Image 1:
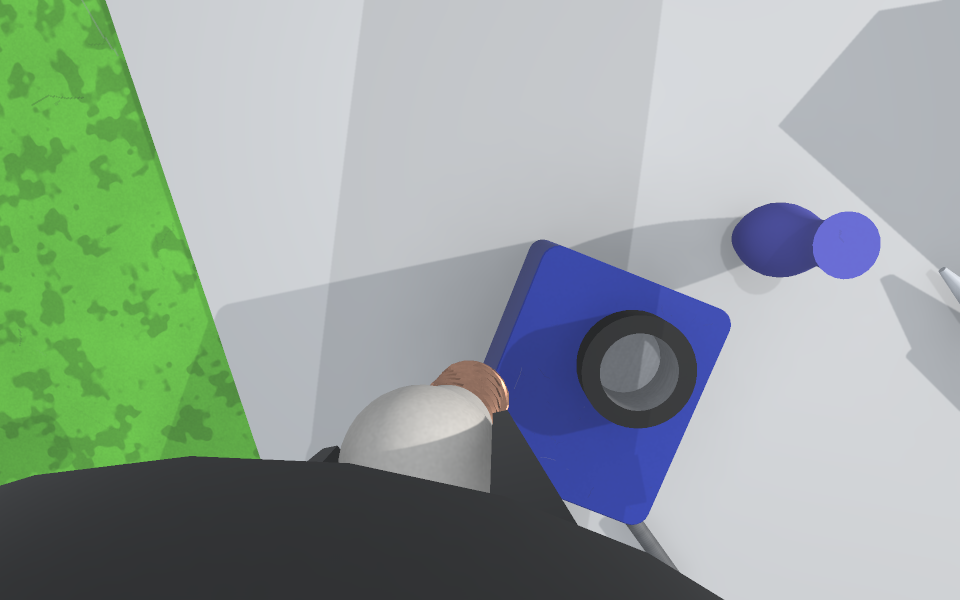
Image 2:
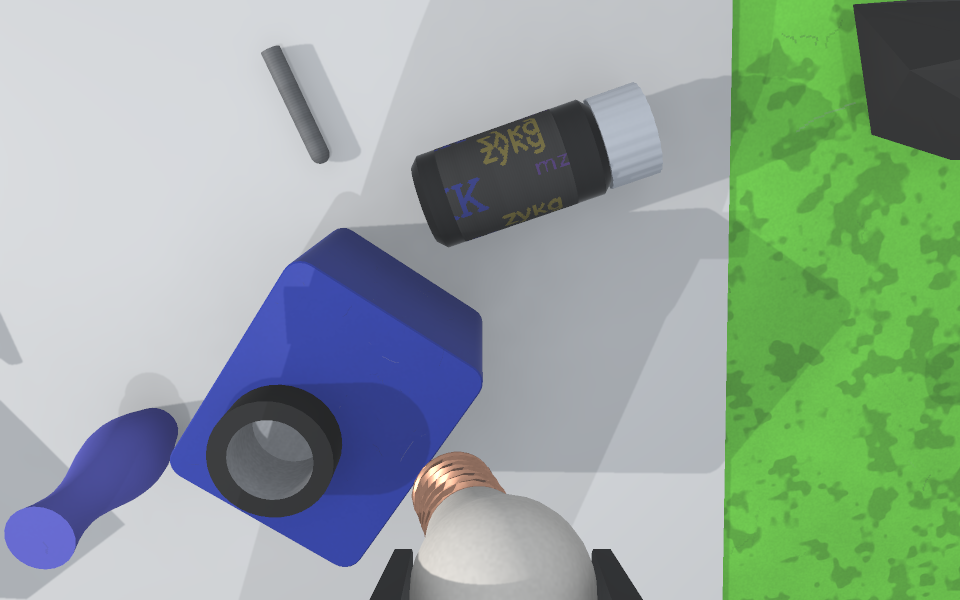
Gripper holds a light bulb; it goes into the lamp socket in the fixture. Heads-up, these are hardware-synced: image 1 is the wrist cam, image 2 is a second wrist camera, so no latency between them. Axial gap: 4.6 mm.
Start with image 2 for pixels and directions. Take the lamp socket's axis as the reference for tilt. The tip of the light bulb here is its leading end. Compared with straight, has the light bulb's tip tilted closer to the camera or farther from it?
Farther from the camera.
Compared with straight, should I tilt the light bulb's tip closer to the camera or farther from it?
Closer to the camera.
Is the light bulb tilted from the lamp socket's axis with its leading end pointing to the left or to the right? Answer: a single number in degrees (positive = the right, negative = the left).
-13
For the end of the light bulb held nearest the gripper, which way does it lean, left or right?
right
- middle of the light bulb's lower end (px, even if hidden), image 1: [472, 395]
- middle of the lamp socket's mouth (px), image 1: [639, 372]
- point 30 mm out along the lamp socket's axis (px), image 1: [674, 408]
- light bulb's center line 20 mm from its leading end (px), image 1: [446, 431]
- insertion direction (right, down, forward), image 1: [0.01, -0.12, 0.99]
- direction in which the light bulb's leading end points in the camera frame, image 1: [0.24, -0.23, 0.94]
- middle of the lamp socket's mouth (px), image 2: [269, 460]
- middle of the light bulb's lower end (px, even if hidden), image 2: [453, 489]
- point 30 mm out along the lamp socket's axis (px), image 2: [216, 546]
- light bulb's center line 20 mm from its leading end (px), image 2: [478, 540]
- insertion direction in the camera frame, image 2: [0.00, -0.25, 0.97]
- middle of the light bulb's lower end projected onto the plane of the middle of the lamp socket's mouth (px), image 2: [453, 478]
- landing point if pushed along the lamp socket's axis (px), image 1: [472, 390]
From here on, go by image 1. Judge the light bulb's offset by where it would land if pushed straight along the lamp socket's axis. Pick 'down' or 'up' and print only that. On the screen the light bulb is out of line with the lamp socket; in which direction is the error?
down
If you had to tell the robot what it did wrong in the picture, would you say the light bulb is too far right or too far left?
I'd say it's too far left.
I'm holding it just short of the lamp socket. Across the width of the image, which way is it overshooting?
To the left.
